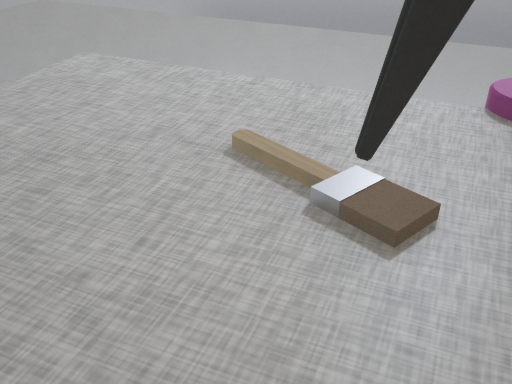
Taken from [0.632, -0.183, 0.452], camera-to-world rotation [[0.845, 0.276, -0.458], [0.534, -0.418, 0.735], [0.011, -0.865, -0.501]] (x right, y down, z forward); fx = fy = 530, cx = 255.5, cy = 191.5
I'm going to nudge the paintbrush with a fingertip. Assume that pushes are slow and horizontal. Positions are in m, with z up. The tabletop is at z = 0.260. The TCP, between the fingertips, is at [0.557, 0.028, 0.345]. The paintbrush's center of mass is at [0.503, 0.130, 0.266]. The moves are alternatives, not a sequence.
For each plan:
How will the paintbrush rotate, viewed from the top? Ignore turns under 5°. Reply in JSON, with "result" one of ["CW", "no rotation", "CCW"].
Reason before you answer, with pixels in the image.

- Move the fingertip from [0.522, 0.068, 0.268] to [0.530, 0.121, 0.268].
Center of mass: [334, 184]
Path: [319, 230] to [365, 198]
Looking along the push, its line passes 0.028 m right of the center of mass.
Pushing on the right turns it counterclockwise.
Answer: {"result": "CCW"}

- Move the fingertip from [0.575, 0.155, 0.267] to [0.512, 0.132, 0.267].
Center of mass: [334, 184]
Path: [443, 197] to [346, 185]
Looking along the push, its line passes 0.001 m left of the center of mass.
The fingertip meets that side 54° from head-on, so it slides along it, and the force ends up left of the center of mass.
That turns it clockwise.
Answer: {"result": "CW"}

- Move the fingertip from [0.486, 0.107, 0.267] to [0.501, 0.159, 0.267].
Center of mass: [334, 184]
Path: [298, 190] to [348, 167]
Looking along the push, its line passes 0.010 m left of the center of mass.
Pushing on the left turns it clockwise.
Answer: {"result": "CW"}
